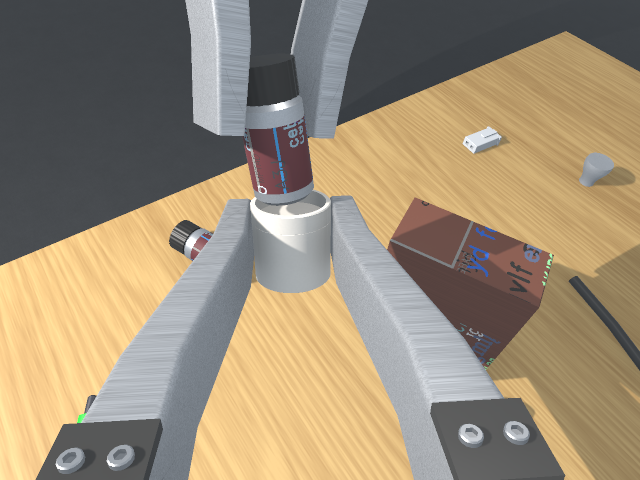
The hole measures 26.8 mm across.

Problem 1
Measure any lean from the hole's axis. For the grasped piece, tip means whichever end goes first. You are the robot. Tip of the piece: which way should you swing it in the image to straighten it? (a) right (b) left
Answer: b
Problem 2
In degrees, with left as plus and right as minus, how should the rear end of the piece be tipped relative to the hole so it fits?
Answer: -7°
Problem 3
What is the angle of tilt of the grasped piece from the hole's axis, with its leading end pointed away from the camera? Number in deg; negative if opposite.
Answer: 4
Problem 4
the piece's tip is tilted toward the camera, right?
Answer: no
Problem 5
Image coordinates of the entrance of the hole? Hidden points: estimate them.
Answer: (290, 201)
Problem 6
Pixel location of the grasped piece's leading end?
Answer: (285, 194)
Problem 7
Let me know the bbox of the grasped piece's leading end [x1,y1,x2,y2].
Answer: [260, 184, 309, 205]
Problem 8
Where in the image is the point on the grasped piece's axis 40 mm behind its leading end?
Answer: (266, 87)
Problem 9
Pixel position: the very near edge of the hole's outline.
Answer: (291, 215)
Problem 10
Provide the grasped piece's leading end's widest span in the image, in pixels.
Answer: 49 px
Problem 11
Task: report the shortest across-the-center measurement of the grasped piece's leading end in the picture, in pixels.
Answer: 20 px
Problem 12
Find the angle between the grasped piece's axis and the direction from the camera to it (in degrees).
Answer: 65°
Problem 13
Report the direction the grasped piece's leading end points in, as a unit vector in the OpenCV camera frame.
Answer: [0.12, 0.85, 0.51]
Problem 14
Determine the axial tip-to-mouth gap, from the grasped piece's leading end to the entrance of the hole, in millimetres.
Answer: 1.4 mm
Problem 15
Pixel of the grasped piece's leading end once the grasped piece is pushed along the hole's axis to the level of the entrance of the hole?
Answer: (285, 197)
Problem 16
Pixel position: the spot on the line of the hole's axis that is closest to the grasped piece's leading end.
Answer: (290, 197)
